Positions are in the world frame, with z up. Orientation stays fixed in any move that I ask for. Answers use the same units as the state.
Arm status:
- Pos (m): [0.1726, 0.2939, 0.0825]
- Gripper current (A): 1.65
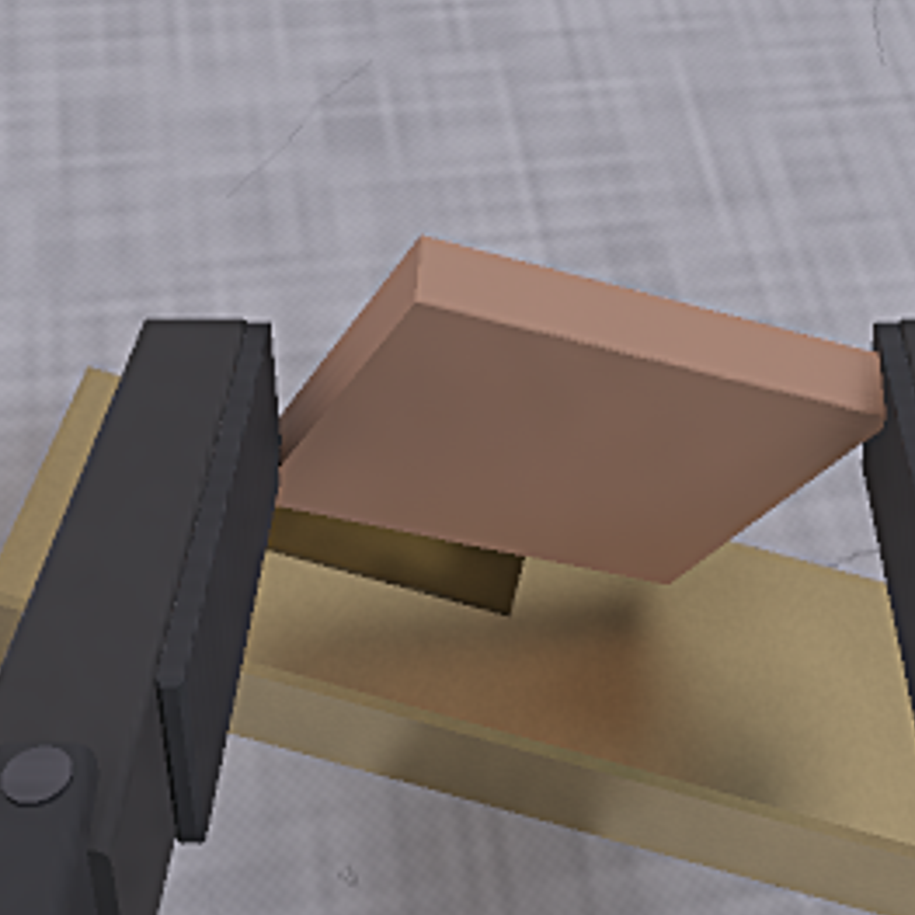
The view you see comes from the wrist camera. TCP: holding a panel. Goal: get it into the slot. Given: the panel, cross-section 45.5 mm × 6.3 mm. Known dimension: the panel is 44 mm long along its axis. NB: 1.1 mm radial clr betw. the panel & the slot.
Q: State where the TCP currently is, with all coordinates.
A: [0.1726, 0.2939, 0.0825]
